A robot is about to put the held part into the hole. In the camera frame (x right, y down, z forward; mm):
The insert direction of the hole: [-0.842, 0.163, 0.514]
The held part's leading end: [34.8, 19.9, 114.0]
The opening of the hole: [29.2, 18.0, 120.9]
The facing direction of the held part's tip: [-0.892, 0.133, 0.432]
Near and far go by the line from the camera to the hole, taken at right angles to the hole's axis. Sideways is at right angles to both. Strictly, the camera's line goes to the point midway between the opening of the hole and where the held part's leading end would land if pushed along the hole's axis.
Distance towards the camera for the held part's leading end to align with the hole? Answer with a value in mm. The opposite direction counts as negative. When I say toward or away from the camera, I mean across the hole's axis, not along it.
-2.5
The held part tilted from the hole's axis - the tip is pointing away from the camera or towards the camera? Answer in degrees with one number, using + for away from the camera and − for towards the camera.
-6
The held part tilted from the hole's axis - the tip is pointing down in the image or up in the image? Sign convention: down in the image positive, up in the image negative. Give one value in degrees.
-1
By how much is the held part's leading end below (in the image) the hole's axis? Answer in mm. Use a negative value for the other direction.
3.5
